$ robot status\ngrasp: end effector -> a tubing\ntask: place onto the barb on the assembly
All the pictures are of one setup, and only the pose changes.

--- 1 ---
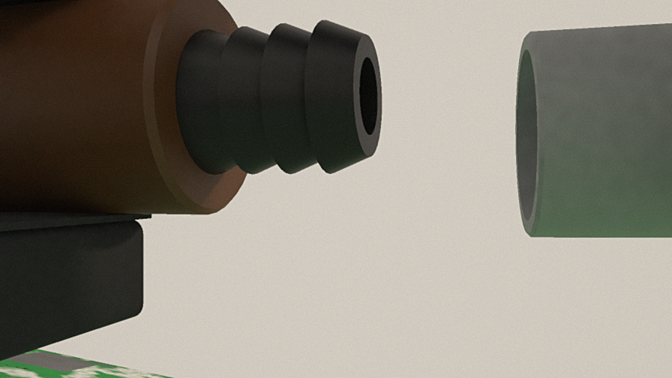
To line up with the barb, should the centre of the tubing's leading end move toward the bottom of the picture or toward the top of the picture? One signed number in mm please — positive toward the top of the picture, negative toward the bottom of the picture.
4
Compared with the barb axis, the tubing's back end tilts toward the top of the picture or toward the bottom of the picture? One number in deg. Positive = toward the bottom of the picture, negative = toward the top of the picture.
0
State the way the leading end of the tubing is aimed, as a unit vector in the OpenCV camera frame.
[-0.98, 0.01, 0.19]

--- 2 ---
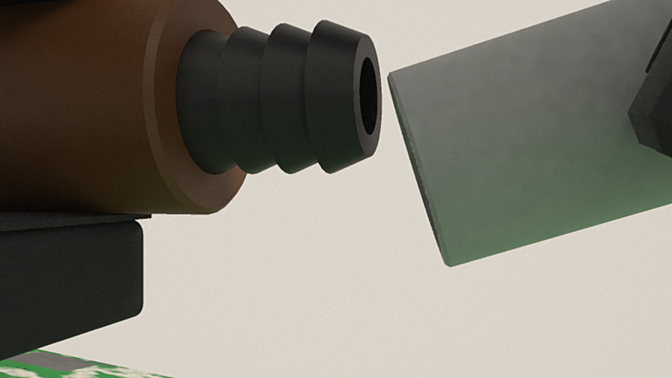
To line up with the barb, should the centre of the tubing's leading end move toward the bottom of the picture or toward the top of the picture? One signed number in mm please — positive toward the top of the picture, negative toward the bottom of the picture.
6
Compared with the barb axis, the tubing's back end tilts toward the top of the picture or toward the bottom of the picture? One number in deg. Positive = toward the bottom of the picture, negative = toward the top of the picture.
-16
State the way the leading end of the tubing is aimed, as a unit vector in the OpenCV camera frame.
[-0.95, 0.29, 0.10]

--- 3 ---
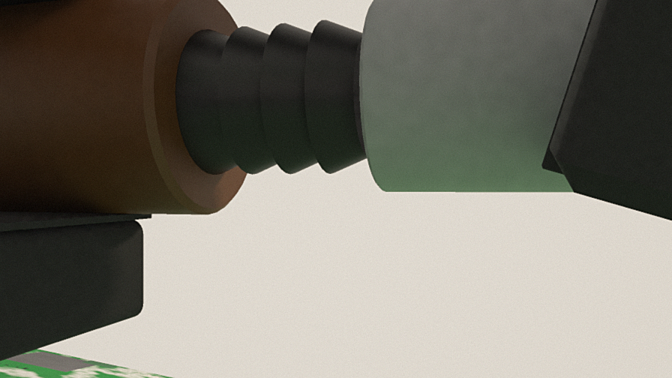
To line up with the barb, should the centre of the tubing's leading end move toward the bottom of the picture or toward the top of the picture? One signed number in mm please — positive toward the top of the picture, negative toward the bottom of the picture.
0
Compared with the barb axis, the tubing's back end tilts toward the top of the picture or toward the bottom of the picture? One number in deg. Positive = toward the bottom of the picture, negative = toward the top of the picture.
0
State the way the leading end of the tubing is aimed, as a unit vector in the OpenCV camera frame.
[-0.96, 0.00, 0.29]

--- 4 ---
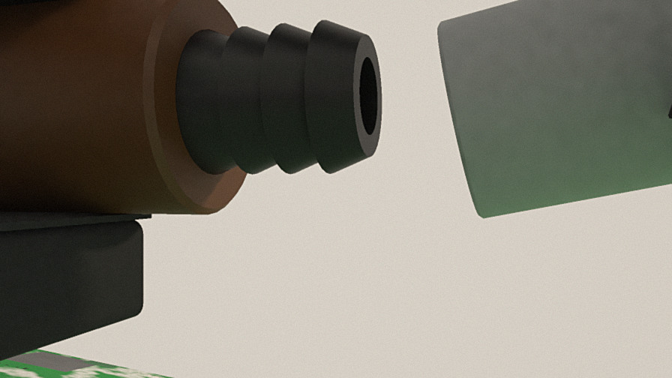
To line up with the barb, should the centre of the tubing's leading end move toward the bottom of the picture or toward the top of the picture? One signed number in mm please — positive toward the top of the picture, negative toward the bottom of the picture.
2
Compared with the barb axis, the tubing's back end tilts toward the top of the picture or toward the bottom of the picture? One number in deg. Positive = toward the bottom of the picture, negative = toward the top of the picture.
-11
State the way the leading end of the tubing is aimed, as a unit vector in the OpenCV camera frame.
[-0.94, 0.20, 0.27]

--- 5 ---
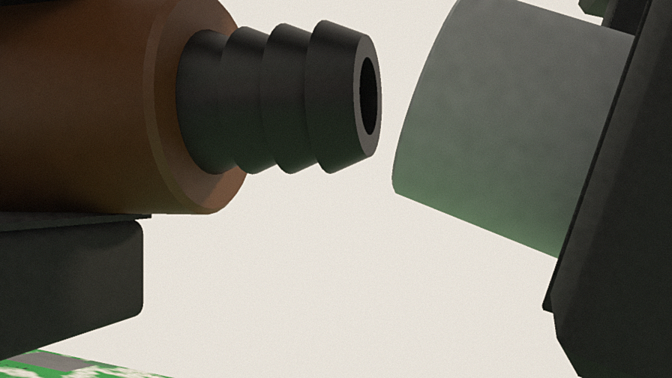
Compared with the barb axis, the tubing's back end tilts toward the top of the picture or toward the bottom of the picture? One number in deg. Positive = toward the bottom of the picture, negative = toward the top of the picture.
22
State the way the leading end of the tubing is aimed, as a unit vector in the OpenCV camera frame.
[-0.90, -0.37, 0.25]

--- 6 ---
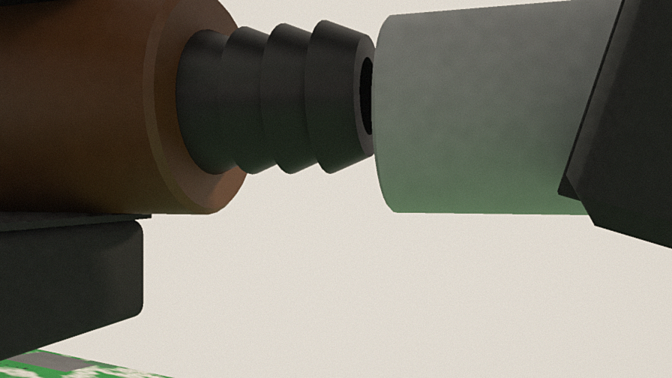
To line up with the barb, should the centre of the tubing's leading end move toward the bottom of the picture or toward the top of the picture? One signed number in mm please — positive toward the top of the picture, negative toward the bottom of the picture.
2
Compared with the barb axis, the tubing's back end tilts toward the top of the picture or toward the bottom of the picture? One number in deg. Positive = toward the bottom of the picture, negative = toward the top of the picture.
0
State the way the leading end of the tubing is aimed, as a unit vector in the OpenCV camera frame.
[-0.96, 0.00, 0.29]

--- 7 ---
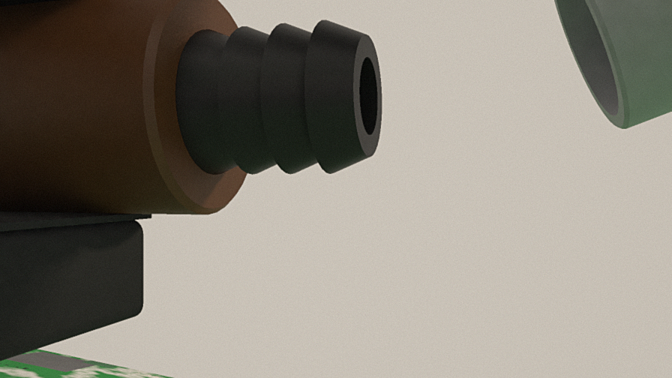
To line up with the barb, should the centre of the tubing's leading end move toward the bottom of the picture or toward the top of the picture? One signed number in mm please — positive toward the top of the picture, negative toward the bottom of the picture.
-4
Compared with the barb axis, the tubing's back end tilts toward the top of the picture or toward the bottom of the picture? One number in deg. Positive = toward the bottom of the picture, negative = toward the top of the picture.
-21
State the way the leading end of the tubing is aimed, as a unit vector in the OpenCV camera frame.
[-0.89, 0.36, 0.26]

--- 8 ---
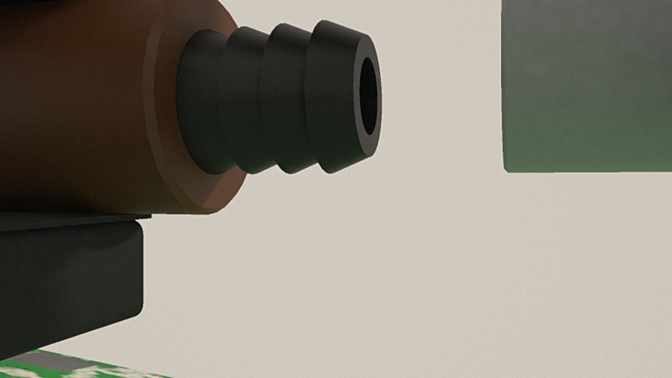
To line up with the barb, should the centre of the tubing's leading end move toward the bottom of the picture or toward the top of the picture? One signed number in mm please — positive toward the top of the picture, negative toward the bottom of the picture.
-2
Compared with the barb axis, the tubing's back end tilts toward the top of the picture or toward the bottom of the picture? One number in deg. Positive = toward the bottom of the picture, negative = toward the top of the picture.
0
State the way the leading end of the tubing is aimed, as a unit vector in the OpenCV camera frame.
[-0.96, 0.00, 0.29]
